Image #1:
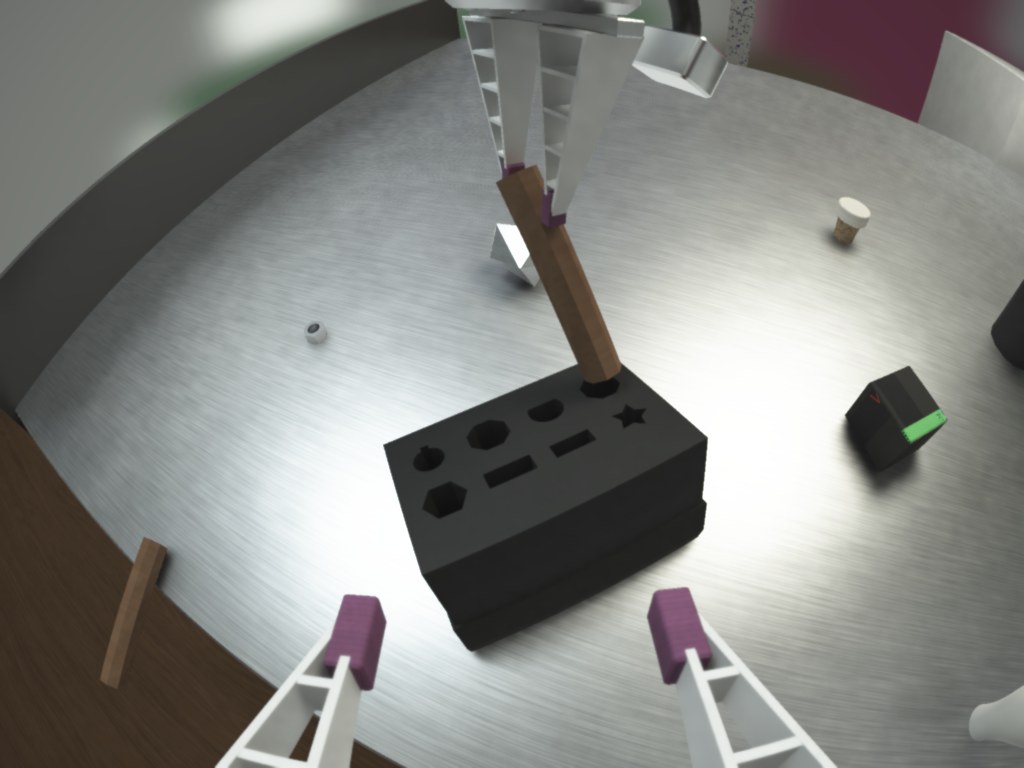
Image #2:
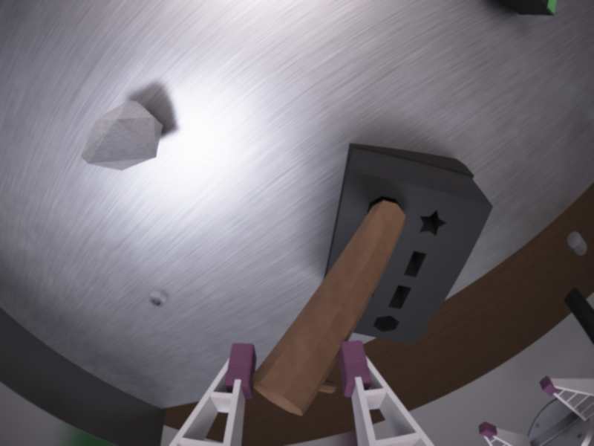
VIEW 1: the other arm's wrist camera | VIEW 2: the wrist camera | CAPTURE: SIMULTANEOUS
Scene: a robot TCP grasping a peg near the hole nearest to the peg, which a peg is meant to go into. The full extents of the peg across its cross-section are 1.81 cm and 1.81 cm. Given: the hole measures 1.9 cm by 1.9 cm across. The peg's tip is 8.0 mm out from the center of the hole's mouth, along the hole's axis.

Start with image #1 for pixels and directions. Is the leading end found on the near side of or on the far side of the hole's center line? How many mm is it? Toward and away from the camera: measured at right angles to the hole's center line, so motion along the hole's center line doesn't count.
0 mm
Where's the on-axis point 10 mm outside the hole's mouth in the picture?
(597, 369)
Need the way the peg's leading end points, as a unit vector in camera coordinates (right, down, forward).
[0.41, 0.84, 0.36]
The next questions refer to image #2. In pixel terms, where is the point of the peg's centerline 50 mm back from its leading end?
(351, 283)
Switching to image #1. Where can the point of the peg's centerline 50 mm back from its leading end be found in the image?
(564, 279)
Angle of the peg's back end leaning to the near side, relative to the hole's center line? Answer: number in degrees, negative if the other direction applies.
-11
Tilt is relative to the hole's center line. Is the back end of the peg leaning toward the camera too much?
No
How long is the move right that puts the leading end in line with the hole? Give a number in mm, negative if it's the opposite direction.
-3
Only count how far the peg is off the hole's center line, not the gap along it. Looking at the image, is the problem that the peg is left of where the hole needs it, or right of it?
It's right of it.
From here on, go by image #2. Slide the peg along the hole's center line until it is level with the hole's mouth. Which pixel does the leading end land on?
(387, 209)
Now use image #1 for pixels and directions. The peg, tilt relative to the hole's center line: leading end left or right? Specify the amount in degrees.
Right, 14°
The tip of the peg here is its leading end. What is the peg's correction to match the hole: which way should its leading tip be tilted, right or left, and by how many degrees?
Left, 14 degrees
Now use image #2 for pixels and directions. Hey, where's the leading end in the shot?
(388, 216)
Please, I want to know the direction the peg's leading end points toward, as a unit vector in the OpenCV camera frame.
[0.52, -0.54, 0.66]
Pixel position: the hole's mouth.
(384, 212)
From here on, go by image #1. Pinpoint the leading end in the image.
(603, 372)
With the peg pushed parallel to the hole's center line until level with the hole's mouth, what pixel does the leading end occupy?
(604, 385)
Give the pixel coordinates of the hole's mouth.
(599, 386)
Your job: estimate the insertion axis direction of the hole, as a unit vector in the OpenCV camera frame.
[0.20, 0.79, 0.57]
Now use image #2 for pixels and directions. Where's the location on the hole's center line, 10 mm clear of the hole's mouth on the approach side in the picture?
(384, 221)
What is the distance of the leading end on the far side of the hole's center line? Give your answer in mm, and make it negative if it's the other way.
-2
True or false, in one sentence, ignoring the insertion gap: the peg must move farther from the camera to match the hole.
True, it must move farther from the camera.
